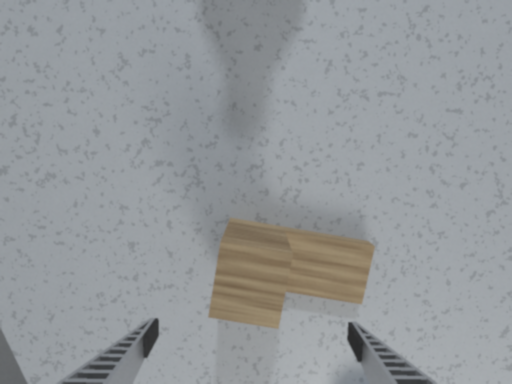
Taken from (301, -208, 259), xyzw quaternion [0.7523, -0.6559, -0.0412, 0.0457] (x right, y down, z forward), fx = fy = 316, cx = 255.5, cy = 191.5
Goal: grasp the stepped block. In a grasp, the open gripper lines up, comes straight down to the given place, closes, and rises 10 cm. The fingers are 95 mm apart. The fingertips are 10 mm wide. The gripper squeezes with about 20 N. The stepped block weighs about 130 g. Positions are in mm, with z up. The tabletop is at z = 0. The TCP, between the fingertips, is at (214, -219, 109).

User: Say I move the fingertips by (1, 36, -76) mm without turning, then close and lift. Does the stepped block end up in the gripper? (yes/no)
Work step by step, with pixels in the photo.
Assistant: Open fingertips: (141, 263) and (270, 266)
Their height above the table: 33 mm
Way in: a finger hits the stepped block at (274, 281).
Answer: no

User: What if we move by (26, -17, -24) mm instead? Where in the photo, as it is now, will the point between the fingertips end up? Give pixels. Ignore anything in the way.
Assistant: (289, 266)

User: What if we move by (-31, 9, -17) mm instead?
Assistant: (230, 360)

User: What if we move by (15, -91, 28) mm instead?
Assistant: (474, 361)

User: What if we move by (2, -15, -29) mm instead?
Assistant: (278, 303)

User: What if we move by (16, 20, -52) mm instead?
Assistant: (227, 259)
